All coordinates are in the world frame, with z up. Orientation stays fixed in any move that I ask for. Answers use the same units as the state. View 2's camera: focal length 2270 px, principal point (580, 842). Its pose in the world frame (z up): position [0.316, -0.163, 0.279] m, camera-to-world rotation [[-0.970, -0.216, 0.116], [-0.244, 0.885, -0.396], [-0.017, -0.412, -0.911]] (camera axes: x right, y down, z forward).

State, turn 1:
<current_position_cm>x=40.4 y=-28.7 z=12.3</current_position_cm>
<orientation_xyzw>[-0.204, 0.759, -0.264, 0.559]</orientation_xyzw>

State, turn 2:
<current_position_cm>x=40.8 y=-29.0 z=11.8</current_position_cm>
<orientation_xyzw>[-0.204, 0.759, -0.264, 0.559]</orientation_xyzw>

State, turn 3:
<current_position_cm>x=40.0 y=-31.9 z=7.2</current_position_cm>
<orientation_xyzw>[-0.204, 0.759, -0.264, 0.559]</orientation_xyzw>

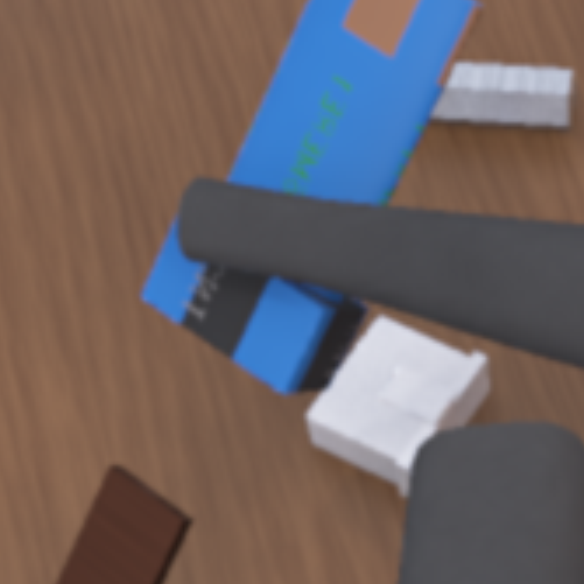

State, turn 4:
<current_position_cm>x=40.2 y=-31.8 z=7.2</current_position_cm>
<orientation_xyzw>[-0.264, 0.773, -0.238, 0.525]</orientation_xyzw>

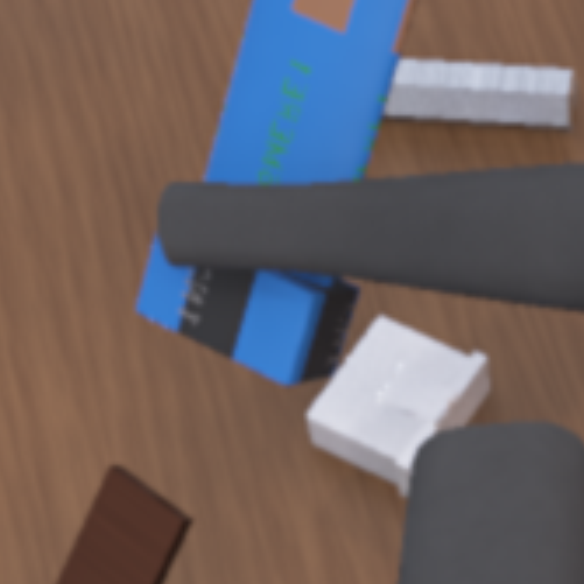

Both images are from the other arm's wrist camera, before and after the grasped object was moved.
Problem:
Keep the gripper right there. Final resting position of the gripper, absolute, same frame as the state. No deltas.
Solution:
x=40.2 y=-31.8 z=7.2

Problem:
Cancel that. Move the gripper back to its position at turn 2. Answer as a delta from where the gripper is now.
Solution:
x=0.6 y=2.8 z=4.6
